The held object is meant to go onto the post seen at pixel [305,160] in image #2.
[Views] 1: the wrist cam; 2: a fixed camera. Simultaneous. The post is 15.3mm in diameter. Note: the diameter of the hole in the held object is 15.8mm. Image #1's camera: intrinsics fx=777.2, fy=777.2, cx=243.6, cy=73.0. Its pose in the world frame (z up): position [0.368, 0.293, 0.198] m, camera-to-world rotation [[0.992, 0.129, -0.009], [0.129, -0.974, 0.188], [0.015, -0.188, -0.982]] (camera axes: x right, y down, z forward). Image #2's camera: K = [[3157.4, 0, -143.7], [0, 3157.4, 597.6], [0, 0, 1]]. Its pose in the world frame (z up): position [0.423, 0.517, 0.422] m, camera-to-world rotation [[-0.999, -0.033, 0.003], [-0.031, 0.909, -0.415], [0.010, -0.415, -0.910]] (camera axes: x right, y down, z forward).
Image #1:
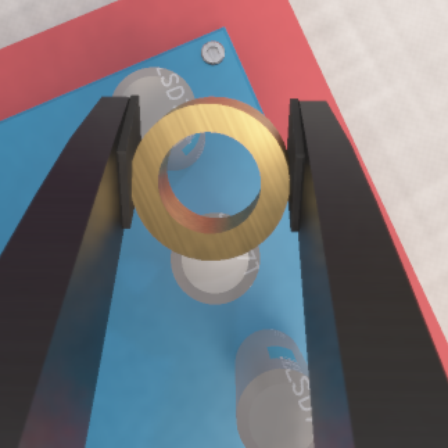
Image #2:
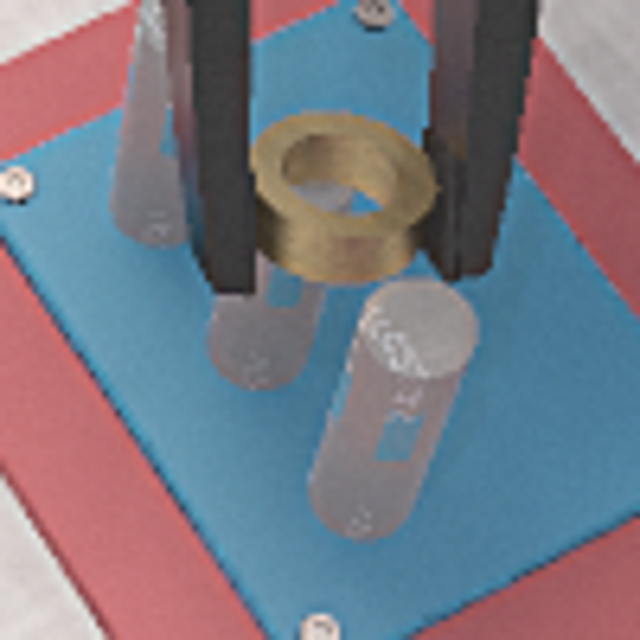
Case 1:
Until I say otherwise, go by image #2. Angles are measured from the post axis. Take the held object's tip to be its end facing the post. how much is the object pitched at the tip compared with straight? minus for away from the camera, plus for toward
+17.4°

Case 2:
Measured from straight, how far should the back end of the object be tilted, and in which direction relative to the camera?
17.4°, toward the camera

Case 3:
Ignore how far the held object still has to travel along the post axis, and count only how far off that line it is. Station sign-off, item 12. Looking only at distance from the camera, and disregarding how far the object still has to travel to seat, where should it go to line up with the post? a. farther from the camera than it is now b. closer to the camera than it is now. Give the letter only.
a

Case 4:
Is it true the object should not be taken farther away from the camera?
No

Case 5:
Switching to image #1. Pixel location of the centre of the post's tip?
(215, 258)

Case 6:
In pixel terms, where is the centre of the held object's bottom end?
(215, 170)

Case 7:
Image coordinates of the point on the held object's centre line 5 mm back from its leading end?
(211, 177)

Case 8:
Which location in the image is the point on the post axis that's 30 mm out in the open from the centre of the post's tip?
(210, 269)

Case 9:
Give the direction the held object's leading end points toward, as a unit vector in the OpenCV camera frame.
[0.07, -0.10, 0.99]

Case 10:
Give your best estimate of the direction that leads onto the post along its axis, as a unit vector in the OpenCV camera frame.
[-0.02, 0.19, 0.98]

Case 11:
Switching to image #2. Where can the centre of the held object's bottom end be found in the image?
(330, 222)

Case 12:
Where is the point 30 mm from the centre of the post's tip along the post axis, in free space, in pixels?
(339, 30)

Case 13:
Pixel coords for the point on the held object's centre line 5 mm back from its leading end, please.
(337, 193)

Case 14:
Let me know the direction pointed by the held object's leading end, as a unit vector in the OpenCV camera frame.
[-0.07, 0.66, 0.75]

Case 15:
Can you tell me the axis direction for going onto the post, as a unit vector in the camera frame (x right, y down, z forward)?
[-0.01, 0.41, 0.91]

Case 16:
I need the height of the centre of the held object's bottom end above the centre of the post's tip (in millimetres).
7.5 mm

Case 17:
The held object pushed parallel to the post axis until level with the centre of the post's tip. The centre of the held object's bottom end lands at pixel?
(322, 252)

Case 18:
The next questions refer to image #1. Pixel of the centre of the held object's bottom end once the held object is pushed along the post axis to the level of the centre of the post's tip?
(216, 173)

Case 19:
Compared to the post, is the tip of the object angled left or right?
Right.

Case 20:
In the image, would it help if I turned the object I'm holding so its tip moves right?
No

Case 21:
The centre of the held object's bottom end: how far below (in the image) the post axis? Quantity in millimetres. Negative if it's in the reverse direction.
-14.3

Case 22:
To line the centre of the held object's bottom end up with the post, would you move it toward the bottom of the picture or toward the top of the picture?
Down
